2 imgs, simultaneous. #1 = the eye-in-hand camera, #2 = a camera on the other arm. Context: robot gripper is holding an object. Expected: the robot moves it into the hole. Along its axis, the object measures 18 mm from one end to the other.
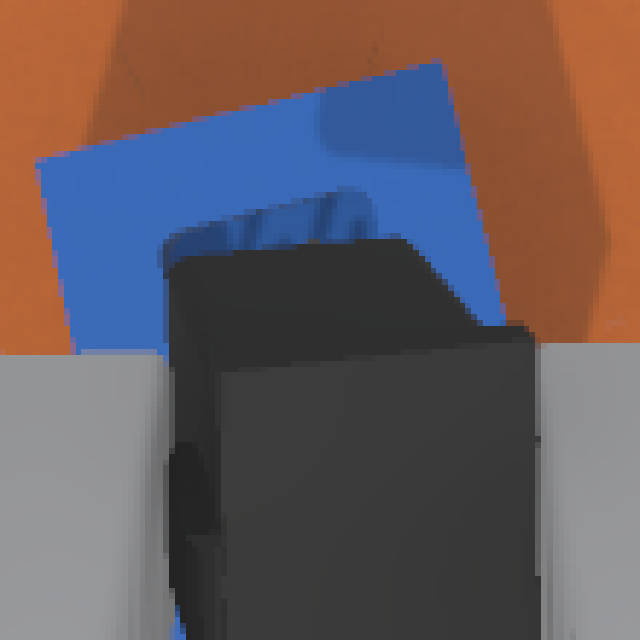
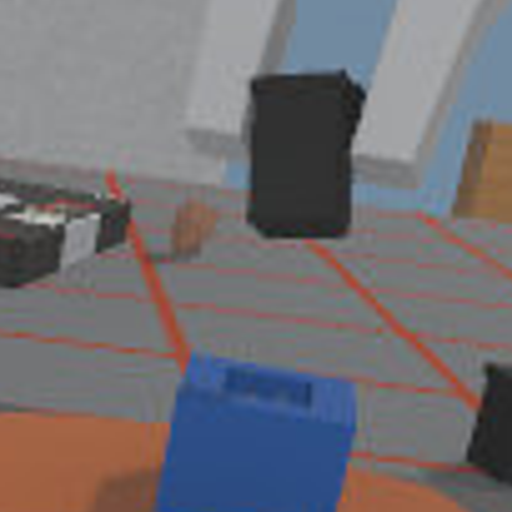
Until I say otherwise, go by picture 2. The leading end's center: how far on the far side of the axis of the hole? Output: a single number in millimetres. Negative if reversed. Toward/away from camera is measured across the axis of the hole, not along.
+2

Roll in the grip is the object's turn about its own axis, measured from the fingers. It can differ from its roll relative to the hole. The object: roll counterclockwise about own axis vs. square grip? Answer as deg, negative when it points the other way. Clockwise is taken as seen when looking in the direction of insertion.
+1

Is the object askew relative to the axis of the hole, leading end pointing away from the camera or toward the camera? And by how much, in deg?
Toward, 18°

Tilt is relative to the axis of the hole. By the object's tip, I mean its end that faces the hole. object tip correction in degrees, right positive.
-9

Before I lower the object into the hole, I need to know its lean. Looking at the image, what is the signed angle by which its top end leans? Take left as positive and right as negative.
9°

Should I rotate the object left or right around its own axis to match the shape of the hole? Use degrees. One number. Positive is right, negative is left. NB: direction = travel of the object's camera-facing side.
+10

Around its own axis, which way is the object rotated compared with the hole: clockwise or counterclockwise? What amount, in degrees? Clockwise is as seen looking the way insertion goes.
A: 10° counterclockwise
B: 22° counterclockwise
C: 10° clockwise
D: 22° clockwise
C
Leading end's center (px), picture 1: [296, 408]
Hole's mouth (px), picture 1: [293, 351]
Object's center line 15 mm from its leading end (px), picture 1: [371, 547]
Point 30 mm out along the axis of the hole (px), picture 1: [264, 386]
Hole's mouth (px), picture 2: [268, 387]
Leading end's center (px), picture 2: [298, 229]
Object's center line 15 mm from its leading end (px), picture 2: [305, 110]
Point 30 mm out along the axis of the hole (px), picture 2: [320, 154]
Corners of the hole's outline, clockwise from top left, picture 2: [227, 367], [313, 382], [313, 408], [221, 392]
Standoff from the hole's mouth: 20 mm
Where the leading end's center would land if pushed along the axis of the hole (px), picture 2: [265, 383]
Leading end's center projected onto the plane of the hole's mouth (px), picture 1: [311, 381]

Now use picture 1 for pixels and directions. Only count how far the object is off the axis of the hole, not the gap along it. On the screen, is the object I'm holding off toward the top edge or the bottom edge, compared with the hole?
bottom

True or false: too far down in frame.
True

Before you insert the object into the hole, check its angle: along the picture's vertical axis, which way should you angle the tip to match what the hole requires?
Down

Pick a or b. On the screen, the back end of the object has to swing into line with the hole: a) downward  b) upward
b
